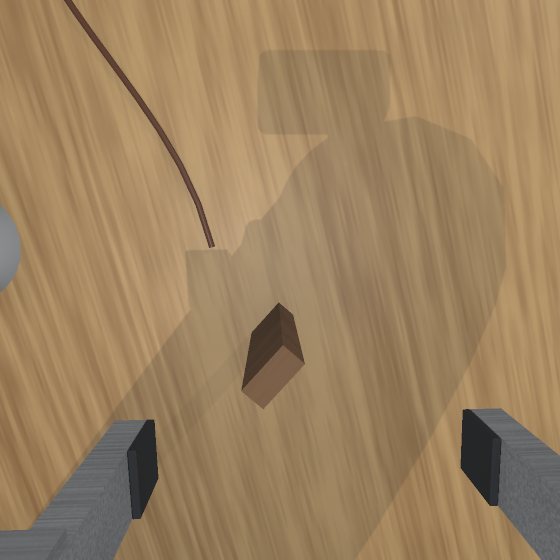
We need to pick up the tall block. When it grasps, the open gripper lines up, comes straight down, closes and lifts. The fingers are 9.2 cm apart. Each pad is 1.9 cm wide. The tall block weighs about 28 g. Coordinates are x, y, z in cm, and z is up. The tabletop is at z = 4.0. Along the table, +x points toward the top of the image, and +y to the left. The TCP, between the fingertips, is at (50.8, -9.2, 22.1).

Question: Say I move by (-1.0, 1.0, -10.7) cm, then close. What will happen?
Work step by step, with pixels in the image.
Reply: Open fingertips: (192, 362) and (356, 357)
Their height above the table: 7.4 cm
Way in: clear.
The fingers overlap it by 3.4 cm from their tips.
Width at the pads: 3.0 cm
Once gripped, the pads press on it head-on.
Weight: about 28 g
Center of mass: (272, 344), 0.3 cm horizontally from the middle of where it's gripped
The pads can hold that.
Answer: It's held firmly, and lifts cleanly.

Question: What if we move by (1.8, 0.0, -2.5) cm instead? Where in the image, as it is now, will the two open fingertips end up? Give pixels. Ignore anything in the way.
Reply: (174, 362) and (431, 354)

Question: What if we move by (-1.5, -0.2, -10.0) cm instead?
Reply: (210, 374) and (379, 369)

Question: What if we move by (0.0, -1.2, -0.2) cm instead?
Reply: (198, 444) and (496, 434)

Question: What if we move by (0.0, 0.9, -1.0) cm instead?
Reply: (137, 432) and (420, 423)
